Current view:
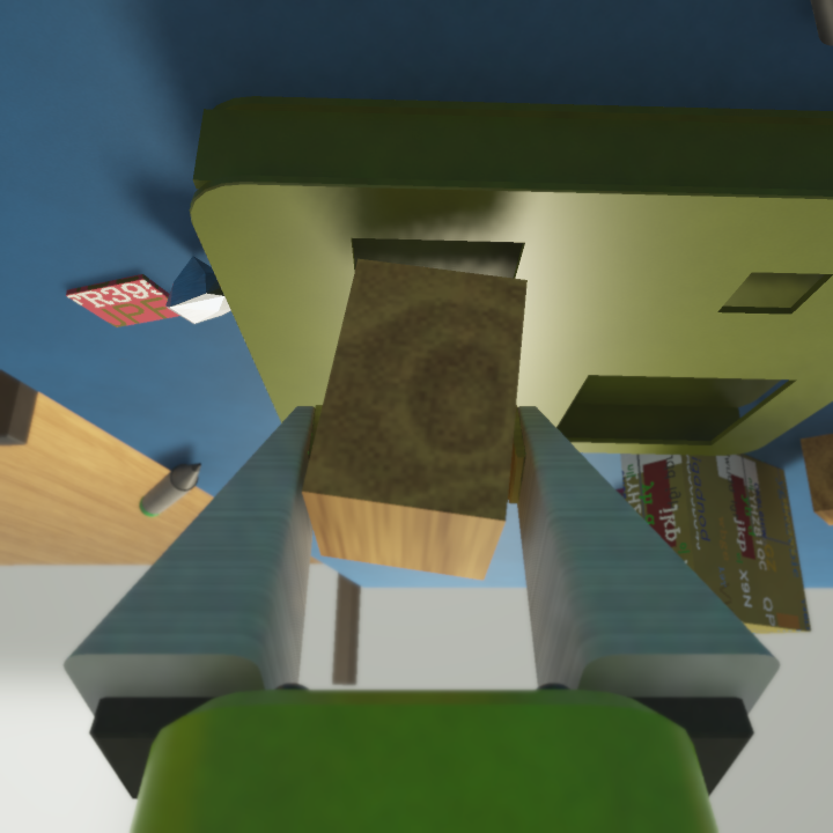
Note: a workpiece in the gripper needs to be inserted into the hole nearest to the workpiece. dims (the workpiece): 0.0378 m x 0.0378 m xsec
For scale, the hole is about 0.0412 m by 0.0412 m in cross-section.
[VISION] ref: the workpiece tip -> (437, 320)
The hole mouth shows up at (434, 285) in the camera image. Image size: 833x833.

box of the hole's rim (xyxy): [350, 238, 525, 324]
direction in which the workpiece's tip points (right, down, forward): [0.15, -0.86, 0.48]
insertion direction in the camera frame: [0.02, -0.94, 0.35]
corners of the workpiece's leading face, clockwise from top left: (357, 258), (527, 279), (504, 372), (364, 354)

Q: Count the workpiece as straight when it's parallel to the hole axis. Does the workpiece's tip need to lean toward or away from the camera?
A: It needs to lean toward the camera.

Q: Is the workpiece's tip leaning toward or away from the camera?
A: It's leaning away from the camera.
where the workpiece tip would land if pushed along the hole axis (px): (438, 268)

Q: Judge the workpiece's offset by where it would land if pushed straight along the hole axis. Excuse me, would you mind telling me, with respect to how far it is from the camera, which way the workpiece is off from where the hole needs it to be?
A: Too near the camera

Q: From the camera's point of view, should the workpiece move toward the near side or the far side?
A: Toward the far side.

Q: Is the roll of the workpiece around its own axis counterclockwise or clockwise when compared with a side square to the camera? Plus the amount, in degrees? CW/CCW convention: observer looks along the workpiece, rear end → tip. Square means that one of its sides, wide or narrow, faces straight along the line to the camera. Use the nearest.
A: counterclockwise, 2.7°
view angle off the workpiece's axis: 53.3°

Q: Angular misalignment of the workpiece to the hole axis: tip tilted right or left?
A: right

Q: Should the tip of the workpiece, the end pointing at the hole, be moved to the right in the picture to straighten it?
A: No
